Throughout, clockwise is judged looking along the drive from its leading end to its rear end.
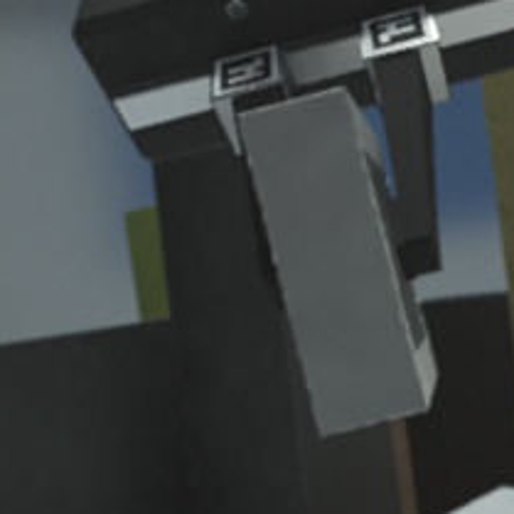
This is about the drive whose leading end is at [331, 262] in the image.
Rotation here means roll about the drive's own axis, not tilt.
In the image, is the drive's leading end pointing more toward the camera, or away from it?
Toward
